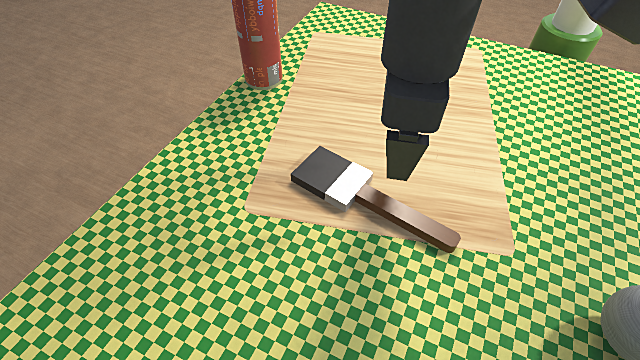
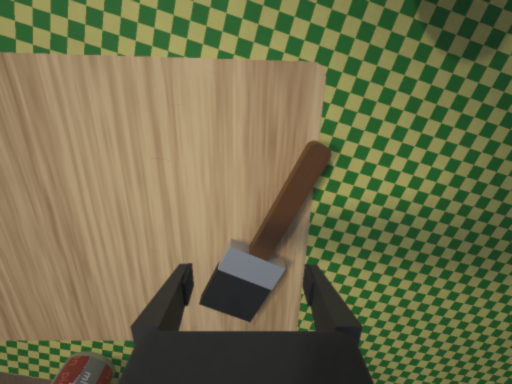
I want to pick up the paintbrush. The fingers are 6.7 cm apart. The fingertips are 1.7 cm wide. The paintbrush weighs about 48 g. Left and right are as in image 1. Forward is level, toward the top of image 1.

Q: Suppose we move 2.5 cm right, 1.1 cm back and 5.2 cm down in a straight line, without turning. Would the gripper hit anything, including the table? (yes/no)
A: no
